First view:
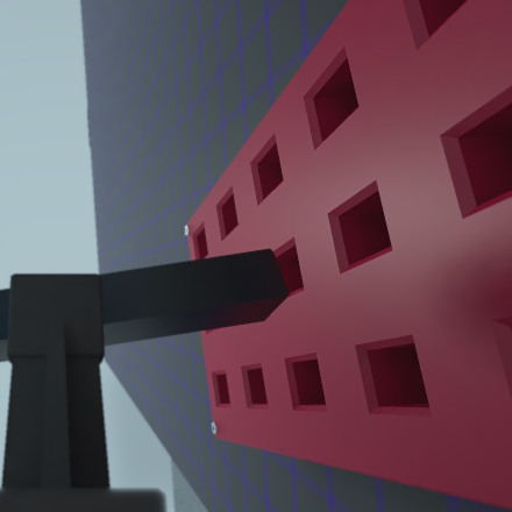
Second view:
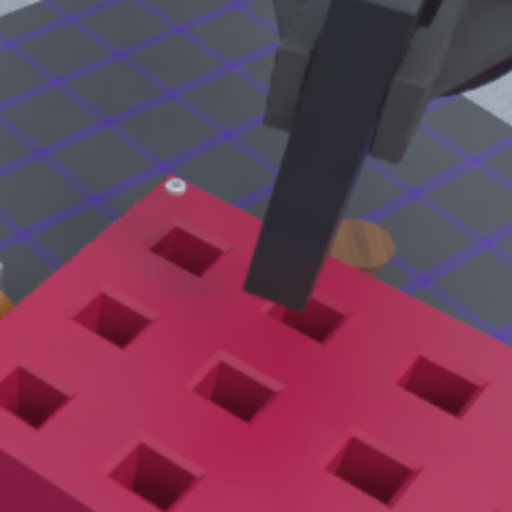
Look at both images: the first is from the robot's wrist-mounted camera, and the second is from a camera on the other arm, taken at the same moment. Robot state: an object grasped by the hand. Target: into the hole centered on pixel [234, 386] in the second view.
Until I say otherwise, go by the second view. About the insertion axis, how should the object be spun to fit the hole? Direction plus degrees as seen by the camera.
CW 12.1°
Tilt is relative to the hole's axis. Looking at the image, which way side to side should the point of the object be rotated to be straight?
Right
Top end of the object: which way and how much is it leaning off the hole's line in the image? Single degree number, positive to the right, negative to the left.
2.1°
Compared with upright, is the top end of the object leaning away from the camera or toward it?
away
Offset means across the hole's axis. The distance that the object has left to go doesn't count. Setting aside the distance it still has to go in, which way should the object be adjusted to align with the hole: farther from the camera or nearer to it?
Nearer
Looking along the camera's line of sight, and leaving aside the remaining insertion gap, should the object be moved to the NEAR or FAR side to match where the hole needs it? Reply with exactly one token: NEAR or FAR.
NEAR
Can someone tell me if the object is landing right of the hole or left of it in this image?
It's landing right of it.
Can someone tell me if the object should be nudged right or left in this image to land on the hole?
It should be nudged left.
